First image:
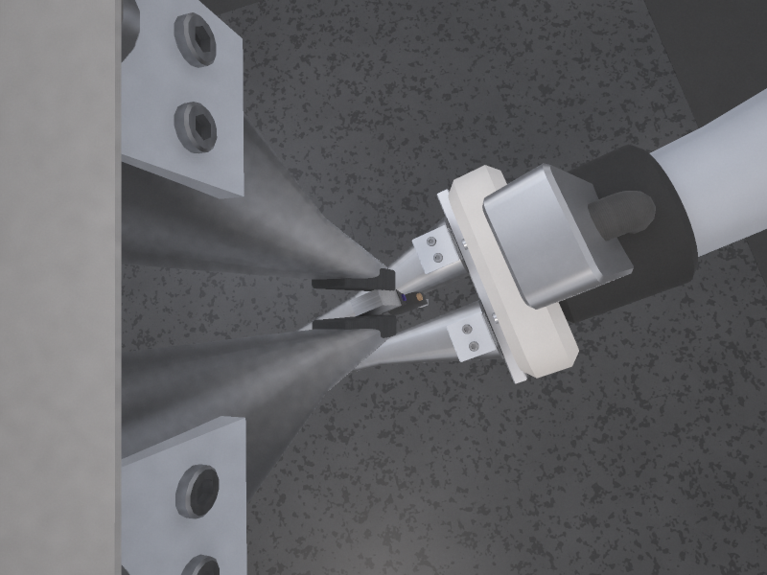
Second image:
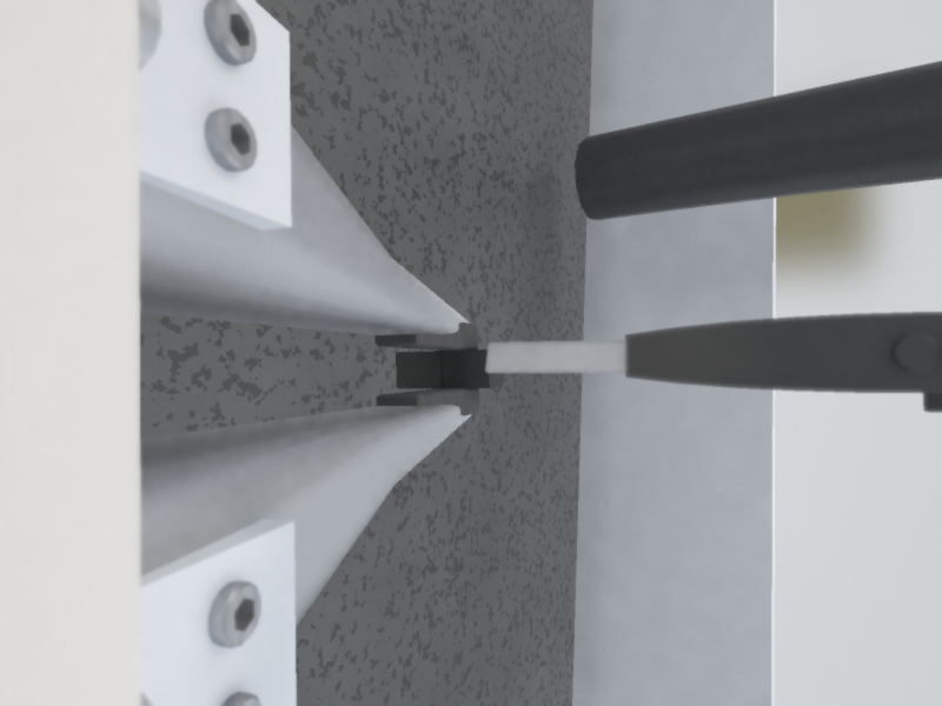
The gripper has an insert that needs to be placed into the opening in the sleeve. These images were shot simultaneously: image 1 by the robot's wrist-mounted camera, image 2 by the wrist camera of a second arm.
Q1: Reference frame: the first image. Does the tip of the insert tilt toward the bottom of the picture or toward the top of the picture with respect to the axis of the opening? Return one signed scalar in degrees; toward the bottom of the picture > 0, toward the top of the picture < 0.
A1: 0.7

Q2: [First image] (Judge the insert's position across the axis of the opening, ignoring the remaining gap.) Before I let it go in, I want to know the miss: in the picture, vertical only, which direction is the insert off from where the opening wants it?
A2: Up

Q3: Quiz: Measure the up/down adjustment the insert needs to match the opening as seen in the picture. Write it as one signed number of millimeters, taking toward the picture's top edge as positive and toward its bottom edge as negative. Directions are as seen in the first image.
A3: -15.2 mm

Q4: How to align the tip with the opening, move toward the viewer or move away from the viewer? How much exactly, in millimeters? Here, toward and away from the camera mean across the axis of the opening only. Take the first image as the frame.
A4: Away, 89.7 mm

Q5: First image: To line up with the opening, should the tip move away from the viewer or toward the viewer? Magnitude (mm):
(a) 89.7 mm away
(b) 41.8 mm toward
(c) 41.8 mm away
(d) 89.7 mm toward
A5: a

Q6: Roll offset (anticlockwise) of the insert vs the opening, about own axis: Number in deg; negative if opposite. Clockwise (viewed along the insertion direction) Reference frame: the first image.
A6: -1.1
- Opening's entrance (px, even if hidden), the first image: [275, 366]
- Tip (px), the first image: [423, 303]
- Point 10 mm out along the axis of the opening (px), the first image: [264, 369]
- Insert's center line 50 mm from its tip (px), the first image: [386, 303]
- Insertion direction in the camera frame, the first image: [0.31, 0.02, 0.95]
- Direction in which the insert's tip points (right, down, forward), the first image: [0.32, 0.04, 0.95]
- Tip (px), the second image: [494, 358]
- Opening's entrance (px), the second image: [496, 368]
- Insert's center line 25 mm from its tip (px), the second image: [857, 354]
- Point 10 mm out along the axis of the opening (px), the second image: [537, 367]
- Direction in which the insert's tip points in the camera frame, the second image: [-0.95, 0.01, 0.31]
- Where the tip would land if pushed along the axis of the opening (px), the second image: [233, 364]
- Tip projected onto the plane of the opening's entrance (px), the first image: [436, 303]

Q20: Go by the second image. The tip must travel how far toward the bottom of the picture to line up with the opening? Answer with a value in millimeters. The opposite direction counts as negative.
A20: 1.2
